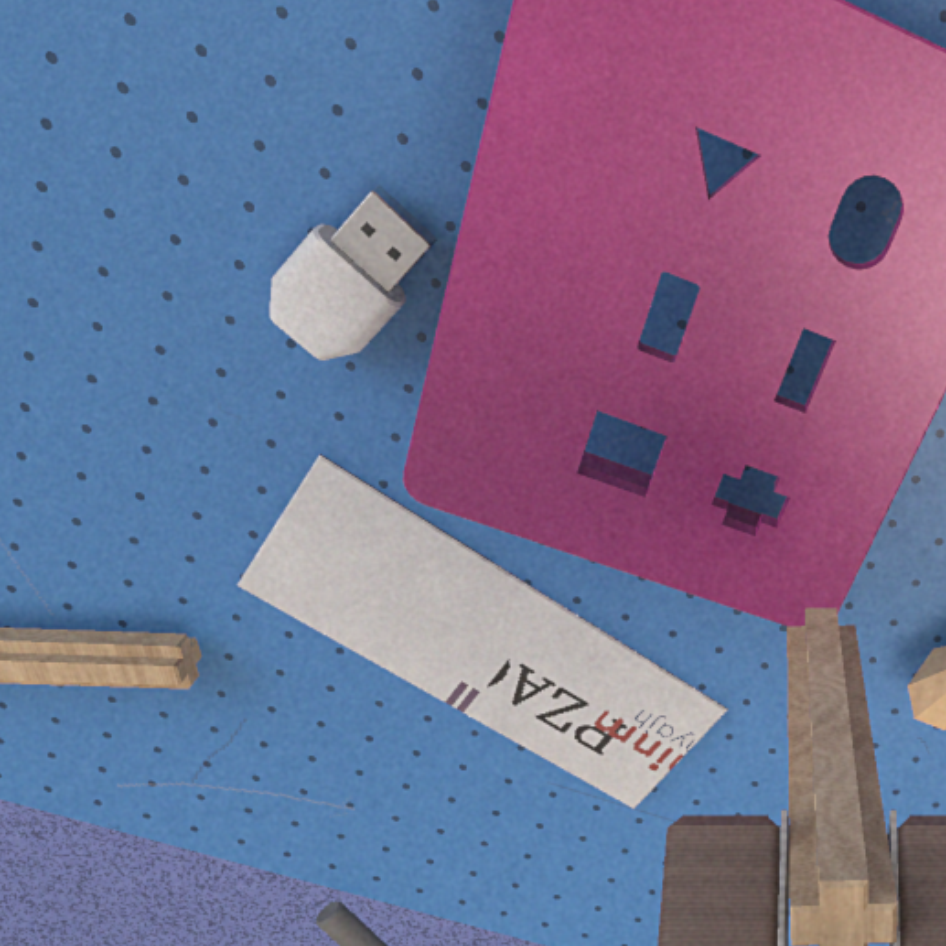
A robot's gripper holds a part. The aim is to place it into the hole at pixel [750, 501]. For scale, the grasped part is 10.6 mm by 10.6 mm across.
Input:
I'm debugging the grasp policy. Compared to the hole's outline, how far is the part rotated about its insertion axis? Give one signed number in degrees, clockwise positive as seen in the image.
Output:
-23°
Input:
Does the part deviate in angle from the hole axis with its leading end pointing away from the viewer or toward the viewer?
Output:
Away
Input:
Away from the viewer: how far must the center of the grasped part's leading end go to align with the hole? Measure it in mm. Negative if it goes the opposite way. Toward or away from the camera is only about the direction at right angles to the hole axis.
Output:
-10.7
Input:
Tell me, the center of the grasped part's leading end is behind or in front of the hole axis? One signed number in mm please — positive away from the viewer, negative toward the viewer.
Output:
10.7
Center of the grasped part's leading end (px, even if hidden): (821, 638)
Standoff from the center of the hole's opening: 26.6 mm
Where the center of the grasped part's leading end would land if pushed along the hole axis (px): (817, 557)
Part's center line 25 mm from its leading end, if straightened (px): (825, 736)
